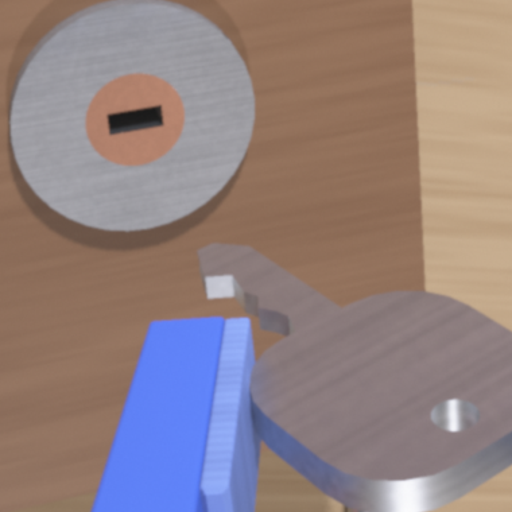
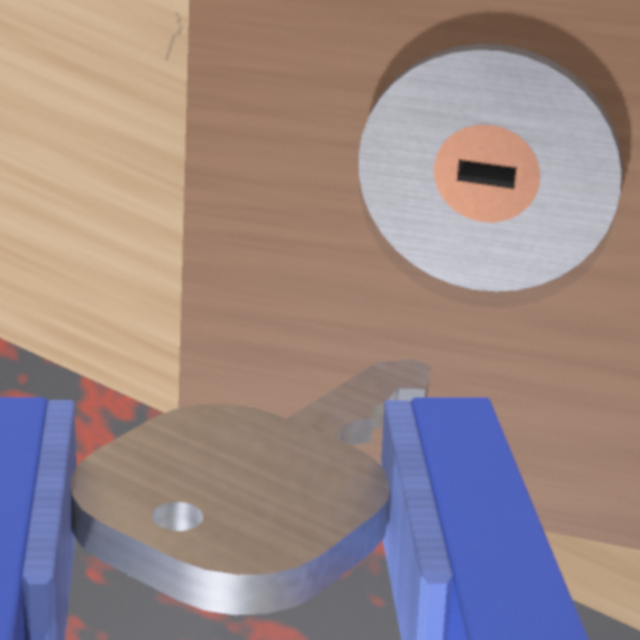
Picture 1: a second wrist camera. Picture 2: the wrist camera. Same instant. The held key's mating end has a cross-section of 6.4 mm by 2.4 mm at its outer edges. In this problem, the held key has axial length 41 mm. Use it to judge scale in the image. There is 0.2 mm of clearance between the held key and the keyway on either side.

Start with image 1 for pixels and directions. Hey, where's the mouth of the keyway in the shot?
[135, 120]

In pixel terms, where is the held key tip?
[206, 257]

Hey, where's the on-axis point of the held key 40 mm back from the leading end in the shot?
[486, 453]

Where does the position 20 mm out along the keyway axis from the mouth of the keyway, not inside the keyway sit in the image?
[166, 187]

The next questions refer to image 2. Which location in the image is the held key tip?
[421, 373]

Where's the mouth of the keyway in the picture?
[486, 174]

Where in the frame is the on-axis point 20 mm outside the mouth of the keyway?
[460, 245]

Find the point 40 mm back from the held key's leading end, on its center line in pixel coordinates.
[146, 555]

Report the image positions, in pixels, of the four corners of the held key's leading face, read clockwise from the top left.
[413, 359], [430, 365], [428, 388], [411, 382]

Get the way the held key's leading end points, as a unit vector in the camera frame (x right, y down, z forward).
[0.63, -0.24, 0.74]

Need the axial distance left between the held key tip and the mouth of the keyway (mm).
43 mm

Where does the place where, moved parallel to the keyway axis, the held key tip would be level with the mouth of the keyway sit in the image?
[484, 196]

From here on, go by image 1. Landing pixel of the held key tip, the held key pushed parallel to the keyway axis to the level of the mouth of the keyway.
[132, 98]

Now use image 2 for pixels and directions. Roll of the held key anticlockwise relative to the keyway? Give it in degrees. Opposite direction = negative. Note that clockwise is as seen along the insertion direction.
+1

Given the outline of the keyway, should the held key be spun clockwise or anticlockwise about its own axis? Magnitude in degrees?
clockwise, 1°

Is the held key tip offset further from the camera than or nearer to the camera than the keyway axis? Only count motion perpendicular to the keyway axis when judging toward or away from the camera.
further

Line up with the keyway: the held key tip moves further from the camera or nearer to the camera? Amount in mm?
nearer, 3 mm

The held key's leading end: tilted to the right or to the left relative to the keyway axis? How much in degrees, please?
right, 22°

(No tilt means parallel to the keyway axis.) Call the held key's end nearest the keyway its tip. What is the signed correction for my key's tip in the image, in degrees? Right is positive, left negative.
-22°

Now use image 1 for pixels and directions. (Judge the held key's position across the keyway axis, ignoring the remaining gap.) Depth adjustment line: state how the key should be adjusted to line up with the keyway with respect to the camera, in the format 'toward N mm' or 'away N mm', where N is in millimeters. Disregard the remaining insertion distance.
away 3 mm

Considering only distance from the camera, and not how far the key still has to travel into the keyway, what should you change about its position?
Move it farther from the camera
